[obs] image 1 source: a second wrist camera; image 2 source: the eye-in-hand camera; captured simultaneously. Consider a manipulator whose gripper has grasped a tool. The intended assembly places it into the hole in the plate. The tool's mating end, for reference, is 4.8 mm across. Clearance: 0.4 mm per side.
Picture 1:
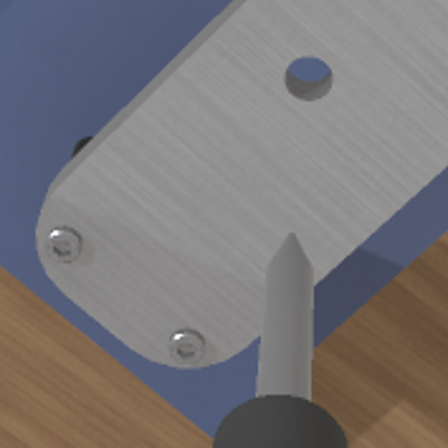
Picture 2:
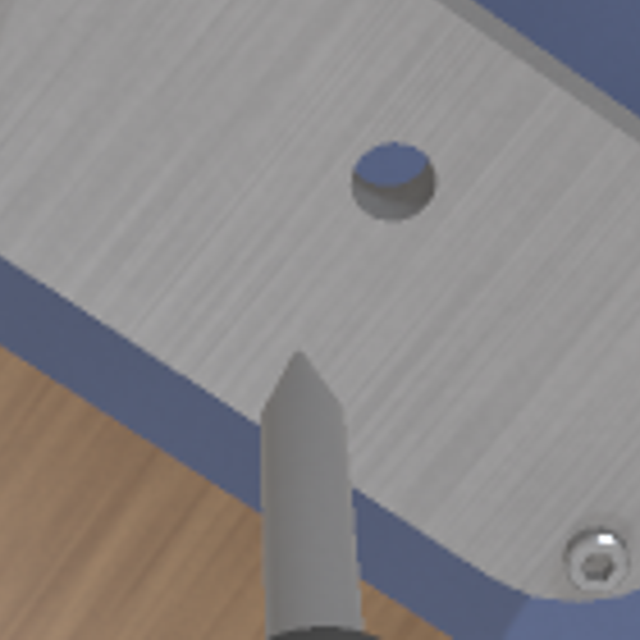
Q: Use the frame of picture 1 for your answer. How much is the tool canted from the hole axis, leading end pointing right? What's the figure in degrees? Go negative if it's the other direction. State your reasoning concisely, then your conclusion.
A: Leading end at (291, 235)
20 mm back along its center line: (285, 351)
If it were straight, that would be at (285, 351)
The difference has a component of 0.0 px left
At about 10.97 px/mm, that's 0.0 / 10.97 = 0.0 mm
Its back end leans asin(0.0 / 20) = 0° that way
So: 0
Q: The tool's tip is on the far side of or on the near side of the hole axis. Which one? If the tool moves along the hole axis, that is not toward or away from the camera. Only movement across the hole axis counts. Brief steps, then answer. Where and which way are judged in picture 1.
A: Picture 1: leading end at (291, 235), hole at (308, 78)
Picture 2: leading end at (299, 356), hole at (393, 182)
Let g be the gap along the axis, d the offset away from picture 1's camera, and s the offset to the right in picture 1
s ≈ -1.0 mm
In picture 1 it looks 16.1 mm out along the axis: 0.43 g + 0.9 d + 0.01 s = 16.1
In picture 2 it looks 9.0 mm out along the axis: 0.45 g - 0.06 d + 0.89 s = 9.0
Solving: g = 22.9 mm, d = 7.0 mm
So: far side
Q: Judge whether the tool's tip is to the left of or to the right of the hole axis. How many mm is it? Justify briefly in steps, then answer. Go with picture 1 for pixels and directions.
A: Leading end at (291, 235), hole at (308, 78)
Gap along the axis ≈ 23.0 mm
Pushed straight in, it lands at (297, 131)
Its miss has a component of 9.0 px left
Scale that way ≈ 8.58 px/mm
Offset = 9.0 / 8.58 = 1.0 mm
So: 1.0 mm left
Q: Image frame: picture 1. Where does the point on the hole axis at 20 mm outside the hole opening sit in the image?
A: (305, 162)
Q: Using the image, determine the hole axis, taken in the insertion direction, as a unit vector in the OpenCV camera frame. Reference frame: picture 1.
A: [0.06, -0.29, 0.96]
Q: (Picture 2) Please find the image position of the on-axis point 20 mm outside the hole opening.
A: (414, 336)
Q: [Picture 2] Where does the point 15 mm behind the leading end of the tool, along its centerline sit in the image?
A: (307, 503)
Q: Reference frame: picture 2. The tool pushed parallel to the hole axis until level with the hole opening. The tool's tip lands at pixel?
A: (288, 175)
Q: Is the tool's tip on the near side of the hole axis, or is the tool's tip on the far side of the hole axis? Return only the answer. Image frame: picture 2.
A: near side
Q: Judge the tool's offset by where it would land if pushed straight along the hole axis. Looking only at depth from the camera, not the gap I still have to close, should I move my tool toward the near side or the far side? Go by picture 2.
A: Toward the far side.
